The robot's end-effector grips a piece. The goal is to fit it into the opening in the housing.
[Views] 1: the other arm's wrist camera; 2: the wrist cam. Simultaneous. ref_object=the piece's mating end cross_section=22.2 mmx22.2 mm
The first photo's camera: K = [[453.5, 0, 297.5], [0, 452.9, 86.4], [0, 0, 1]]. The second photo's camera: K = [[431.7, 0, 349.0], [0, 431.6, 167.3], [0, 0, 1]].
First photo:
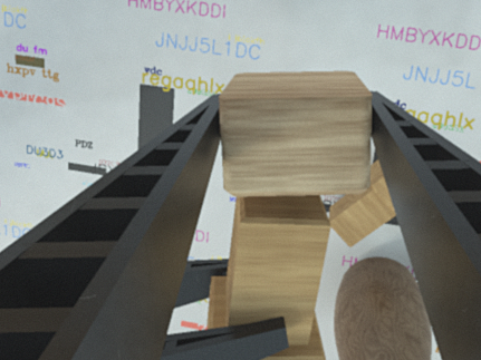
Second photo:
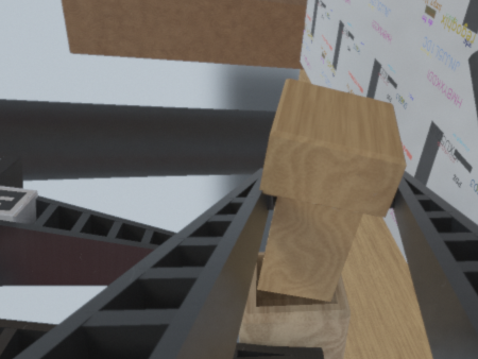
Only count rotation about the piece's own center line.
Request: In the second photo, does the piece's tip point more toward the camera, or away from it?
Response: Away
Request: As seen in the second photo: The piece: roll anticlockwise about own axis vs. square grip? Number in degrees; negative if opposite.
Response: -2
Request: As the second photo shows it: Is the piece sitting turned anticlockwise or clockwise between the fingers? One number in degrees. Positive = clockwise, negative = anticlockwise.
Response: 2
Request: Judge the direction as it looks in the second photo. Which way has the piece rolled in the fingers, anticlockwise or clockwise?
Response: Clockwise
